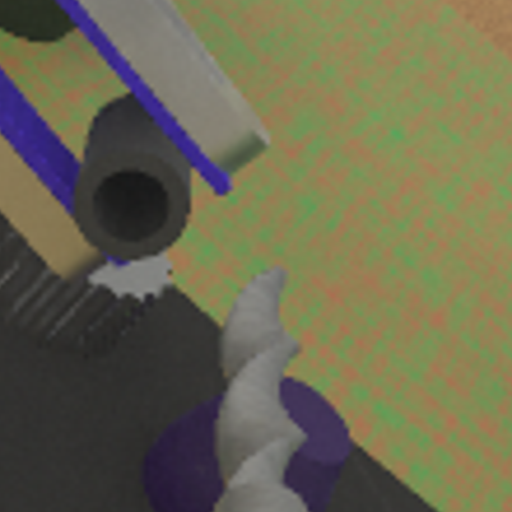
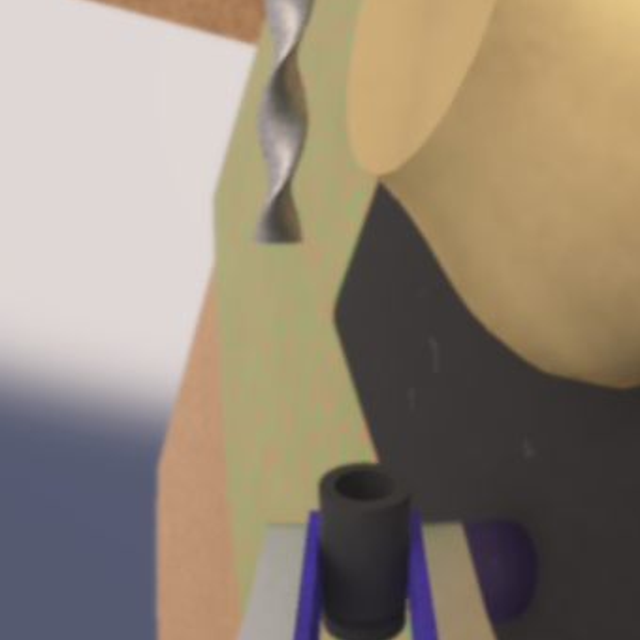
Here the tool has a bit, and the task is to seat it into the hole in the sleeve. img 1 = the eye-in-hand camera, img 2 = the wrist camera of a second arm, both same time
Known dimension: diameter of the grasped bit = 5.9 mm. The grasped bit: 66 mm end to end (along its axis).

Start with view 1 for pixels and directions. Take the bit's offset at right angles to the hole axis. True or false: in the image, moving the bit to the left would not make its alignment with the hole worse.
True
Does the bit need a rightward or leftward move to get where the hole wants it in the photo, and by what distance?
Leftward, 11.2 mm
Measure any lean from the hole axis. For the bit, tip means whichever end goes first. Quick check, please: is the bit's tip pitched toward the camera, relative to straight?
Yes
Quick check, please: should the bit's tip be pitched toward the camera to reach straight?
No
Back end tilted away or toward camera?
away
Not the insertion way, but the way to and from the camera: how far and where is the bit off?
2.2 mm too close to the camera
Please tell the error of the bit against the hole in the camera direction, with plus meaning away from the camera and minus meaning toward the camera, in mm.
-2.2 mm
